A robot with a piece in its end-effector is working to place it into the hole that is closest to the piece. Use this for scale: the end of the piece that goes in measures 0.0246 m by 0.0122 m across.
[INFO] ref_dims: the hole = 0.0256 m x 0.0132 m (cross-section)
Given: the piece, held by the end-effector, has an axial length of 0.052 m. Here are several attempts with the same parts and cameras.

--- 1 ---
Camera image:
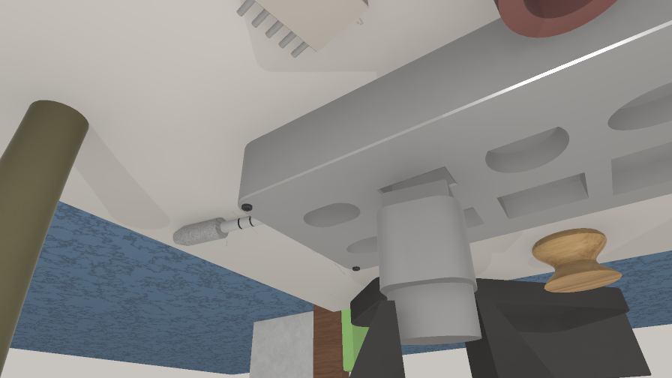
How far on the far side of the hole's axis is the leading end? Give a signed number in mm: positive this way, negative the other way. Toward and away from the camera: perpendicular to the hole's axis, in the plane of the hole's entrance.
0.4
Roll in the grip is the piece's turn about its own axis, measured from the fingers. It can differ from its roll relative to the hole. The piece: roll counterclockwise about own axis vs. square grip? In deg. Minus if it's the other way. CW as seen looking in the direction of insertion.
29.2
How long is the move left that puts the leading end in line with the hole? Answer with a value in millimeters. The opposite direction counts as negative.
-0.3
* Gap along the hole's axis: 2.5 mm

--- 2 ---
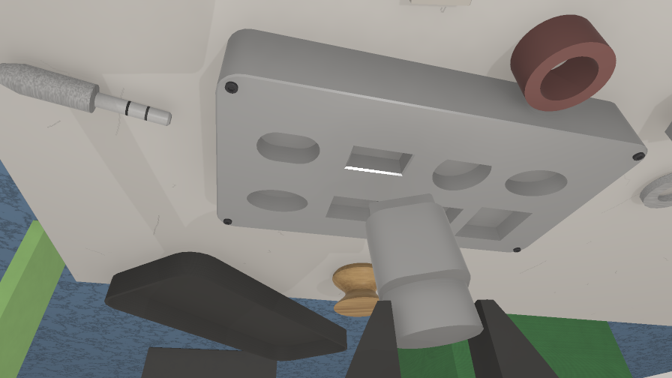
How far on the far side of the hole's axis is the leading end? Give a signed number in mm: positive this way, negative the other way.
3.3
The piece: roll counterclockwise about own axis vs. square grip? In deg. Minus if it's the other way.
9.4
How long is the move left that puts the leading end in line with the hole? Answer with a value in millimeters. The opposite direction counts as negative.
5.4
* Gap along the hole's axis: 22.5 mm

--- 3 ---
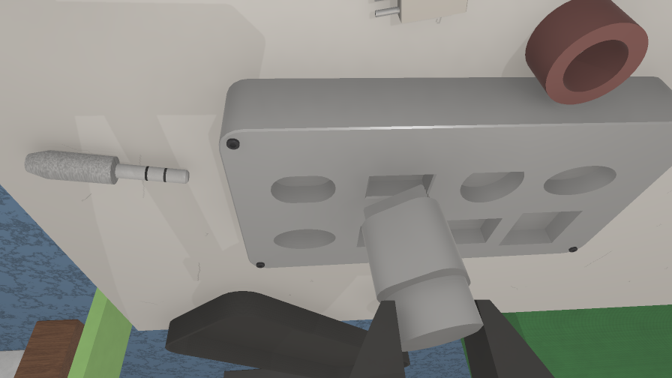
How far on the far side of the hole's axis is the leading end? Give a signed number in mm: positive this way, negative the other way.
-0.8
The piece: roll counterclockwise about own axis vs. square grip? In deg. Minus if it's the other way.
30.1
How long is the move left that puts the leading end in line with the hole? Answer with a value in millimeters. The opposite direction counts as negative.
-2.4
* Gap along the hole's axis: 8.4 mm

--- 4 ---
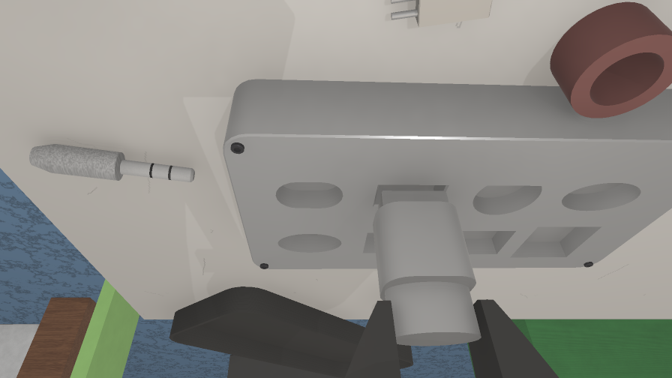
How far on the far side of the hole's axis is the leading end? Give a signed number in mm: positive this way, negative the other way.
0.0
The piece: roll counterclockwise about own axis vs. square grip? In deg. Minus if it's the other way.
0.0
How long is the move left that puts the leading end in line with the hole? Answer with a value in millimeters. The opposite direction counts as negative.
0.0
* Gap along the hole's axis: 1.6 mm

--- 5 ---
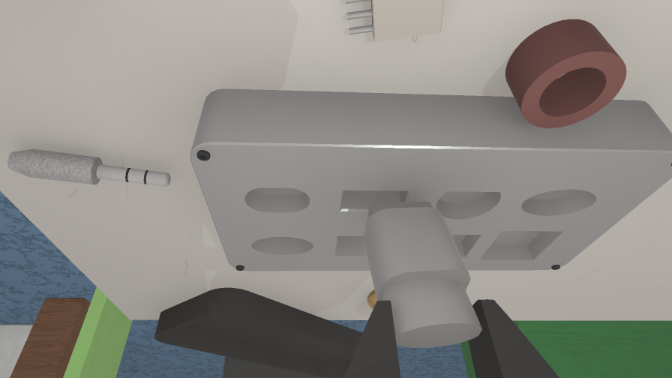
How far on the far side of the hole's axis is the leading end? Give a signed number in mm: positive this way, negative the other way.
3.2
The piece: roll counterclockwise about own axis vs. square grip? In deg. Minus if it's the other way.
-2.4
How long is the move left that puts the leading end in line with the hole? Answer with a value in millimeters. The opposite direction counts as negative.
8.4
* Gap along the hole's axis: 4.5 mm
